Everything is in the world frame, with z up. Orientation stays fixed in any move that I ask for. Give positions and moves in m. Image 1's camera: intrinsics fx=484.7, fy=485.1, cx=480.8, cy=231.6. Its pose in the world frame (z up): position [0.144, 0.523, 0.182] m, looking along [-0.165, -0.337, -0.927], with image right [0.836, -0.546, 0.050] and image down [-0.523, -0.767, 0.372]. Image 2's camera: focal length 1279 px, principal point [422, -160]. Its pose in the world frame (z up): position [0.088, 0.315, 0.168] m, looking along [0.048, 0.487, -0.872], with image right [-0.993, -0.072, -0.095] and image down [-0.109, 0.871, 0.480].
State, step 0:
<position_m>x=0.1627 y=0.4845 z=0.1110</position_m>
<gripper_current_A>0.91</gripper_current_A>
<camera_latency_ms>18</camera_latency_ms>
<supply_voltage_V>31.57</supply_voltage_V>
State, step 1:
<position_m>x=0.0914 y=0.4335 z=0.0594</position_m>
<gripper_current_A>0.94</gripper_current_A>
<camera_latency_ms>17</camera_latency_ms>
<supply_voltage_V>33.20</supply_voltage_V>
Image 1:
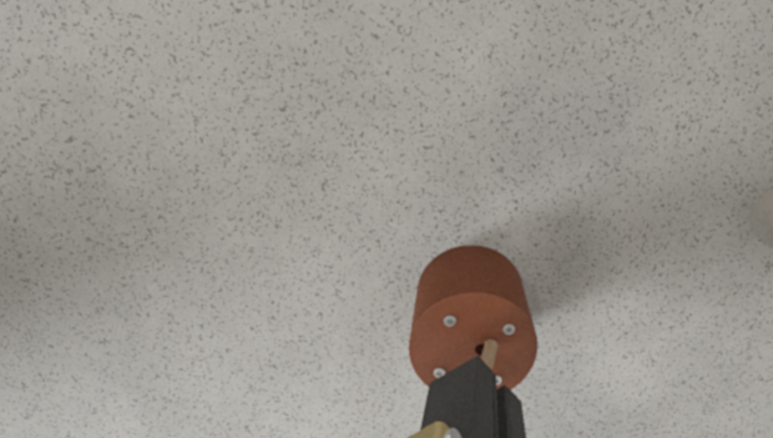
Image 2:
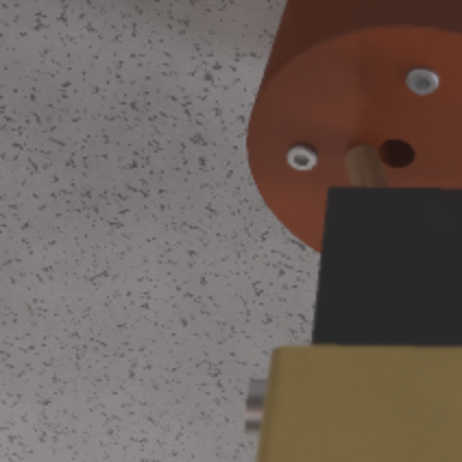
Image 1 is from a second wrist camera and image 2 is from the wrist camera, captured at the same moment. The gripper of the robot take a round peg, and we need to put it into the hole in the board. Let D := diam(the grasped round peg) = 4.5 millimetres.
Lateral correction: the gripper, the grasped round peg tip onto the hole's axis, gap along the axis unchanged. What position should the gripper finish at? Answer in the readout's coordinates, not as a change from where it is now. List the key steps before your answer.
Now at x=0.0914 y=0.4335 z=0.0594
Move by x=-0.0046 y=-0.0006 z=0.0000
x: 0.0914 - 0.0046 = 0.0868
y: 0.4335 - 0.0006 = 0.4329
z: 0.0594 + 0.0000 = 0.0594
Answer: x=0.0868 y=0.4329 z=0.0594

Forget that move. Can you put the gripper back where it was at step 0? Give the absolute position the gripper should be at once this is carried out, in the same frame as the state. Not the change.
x=0.1627 y=0.4845 z=0.1110

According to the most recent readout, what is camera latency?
17 ms

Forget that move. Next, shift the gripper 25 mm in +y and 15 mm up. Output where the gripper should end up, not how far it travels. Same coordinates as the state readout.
x=0.0914 y=0.4585 z=0.0744
